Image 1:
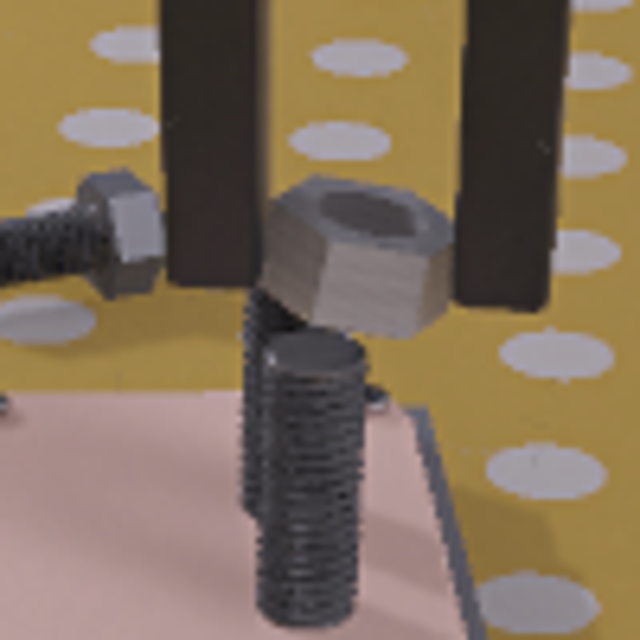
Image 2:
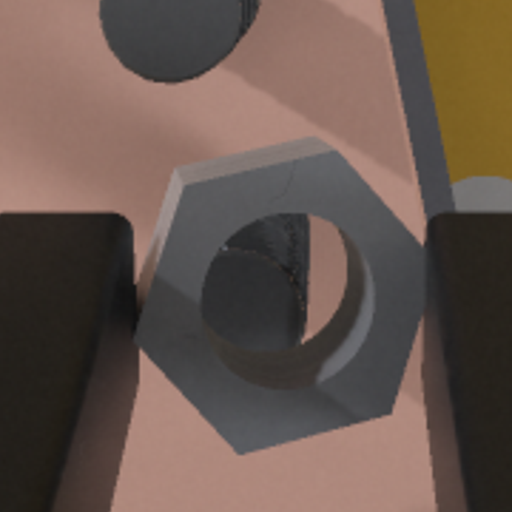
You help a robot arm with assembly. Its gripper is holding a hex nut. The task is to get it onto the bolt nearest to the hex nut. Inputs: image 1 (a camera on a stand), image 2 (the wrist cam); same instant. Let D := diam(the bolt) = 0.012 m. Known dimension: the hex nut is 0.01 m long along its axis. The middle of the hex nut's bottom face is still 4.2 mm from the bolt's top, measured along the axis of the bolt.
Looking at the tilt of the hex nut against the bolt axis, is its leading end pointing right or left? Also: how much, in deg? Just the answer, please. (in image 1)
Left, 10°
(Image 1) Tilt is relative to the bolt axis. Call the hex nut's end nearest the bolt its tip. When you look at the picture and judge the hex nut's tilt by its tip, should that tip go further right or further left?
The tip should go further right.
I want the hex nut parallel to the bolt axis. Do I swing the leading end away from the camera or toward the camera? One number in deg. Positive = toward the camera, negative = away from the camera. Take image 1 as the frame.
-2
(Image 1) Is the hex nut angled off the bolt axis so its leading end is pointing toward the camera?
Yes
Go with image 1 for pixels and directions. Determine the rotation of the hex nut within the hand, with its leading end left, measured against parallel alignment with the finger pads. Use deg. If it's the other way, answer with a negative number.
+10
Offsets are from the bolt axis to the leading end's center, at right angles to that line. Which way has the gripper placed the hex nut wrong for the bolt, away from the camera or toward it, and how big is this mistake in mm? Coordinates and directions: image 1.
Away from the camera, 4.9 mm.
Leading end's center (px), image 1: [350, 299]
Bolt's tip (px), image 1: [316, 350]
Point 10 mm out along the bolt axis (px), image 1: [320, 267]
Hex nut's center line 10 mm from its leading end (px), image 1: [371, 216]
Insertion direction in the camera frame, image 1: [-0.01, 0.85, 0.53]
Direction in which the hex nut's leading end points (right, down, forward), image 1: [-0.19, 0.85, 0.50]
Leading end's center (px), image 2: [269, 271]
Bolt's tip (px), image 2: [233, 321]
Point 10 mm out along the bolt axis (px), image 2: [224, 361]
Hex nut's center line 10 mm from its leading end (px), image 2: [288, 300]
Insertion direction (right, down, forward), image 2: [0.00, -0.02, 1.00]
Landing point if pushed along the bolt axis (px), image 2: [271, 258]
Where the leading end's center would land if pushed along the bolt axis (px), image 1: [349, 333]
